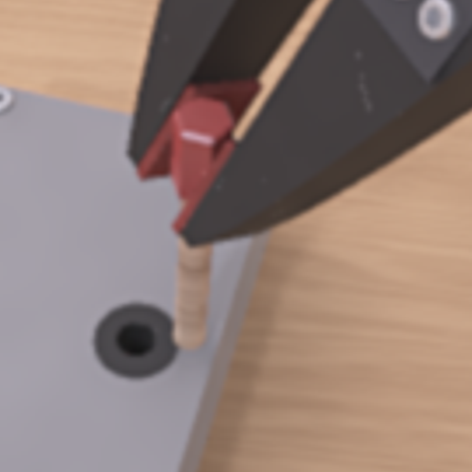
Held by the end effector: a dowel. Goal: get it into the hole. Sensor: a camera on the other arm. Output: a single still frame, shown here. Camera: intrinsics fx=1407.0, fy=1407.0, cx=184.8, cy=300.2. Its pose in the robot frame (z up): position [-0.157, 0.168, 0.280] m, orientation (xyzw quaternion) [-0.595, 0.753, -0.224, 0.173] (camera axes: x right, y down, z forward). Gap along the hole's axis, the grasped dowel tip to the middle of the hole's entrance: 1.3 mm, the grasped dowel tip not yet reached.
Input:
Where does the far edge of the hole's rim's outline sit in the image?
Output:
(136,322)
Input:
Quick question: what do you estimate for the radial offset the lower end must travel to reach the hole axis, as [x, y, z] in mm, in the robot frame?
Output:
[2.6, 10.7, 0.0]
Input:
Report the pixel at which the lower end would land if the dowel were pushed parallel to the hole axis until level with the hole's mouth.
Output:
(189,339)
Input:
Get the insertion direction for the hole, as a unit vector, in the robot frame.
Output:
[0.00, 0.00, -1.00]
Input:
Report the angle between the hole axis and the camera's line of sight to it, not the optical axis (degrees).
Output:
31
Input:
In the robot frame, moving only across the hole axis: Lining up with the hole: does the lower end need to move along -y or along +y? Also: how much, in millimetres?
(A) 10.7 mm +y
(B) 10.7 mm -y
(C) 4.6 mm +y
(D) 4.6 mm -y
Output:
A
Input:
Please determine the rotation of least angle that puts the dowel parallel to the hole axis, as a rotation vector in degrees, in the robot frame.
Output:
[-2, 0, 0]
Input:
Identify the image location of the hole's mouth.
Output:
(136,339)
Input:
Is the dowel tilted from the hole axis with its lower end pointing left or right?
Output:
Left
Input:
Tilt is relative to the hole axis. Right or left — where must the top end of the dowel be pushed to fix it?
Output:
It must be pushed to the left.
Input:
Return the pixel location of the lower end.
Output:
(189,336)
